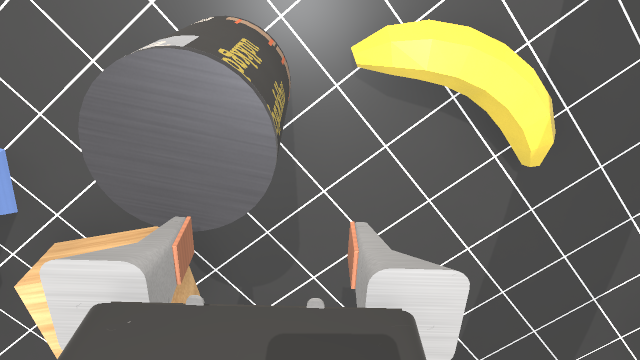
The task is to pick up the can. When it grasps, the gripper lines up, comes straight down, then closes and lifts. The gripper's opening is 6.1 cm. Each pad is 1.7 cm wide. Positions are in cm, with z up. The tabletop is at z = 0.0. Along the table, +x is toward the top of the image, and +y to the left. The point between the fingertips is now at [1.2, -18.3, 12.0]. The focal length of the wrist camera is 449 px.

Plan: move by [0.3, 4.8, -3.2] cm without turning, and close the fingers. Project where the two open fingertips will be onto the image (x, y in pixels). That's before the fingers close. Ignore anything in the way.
[103, 191] and [238, 195]

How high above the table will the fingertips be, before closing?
8.7 cm

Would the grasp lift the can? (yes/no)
no

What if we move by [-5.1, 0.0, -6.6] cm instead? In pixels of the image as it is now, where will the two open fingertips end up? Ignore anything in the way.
[232, 247] and [338, 250]

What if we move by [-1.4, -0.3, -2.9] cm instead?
[219, 226] and [350, 229]

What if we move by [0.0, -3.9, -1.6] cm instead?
[294, 213] and [436, 217]
